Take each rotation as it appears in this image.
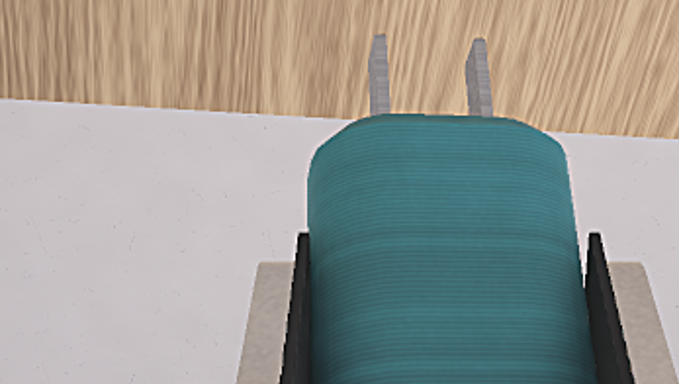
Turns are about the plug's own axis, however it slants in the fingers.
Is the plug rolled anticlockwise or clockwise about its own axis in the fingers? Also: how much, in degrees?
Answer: 9 degrees clockwise

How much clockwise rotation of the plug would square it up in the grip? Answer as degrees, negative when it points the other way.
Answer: -9
